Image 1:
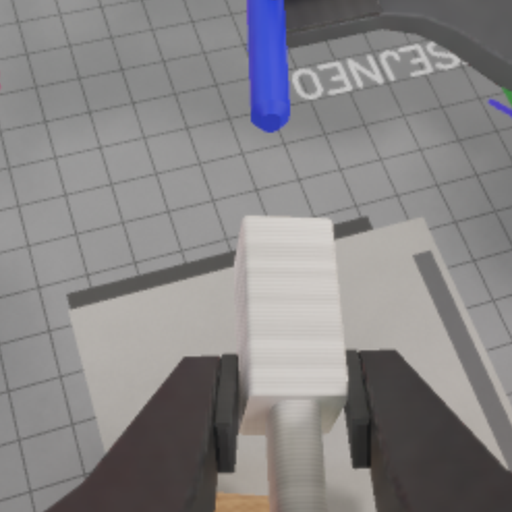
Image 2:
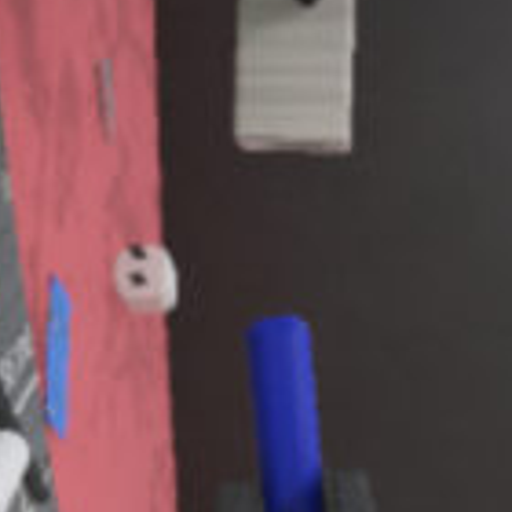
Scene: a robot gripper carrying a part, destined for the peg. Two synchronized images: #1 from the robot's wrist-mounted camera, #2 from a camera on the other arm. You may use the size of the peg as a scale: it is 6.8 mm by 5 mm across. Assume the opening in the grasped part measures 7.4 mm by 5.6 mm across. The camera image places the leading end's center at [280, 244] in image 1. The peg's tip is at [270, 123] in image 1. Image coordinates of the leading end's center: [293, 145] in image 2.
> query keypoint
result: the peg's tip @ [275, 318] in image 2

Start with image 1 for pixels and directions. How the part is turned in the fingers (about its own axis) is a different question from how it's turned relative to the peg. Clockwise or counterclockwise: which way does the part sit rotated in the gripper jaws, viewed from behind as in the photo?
Clockwise
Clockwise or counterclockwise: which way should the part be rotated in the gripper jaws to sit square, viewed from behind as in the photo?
Counterclockwise
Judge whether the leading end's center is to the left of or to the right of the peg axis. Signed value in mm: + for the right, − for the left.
0.5
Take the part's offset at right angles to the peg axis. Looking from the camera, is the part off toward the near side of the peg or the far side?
Near side
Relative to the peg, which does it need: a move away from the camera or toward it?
away
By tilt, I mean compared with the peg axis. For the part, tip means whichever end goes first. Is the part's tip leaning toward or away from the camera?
It's leaning away from the camera.
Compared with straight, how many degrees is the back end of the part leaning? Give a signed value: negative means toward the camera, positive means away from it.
-7°
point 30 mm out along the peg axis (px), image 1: [281, 345]
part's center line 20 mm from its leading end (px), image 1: [291, 406]
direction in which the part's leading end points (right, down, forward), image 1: [-0.06, -0.88, 0.48]
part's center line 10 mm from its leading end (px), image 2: [296, 57]
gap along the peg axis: 18.9 mm
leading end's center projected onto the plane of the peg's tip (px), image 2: [309, 315]
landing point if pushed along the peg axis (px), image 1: [273, 106]
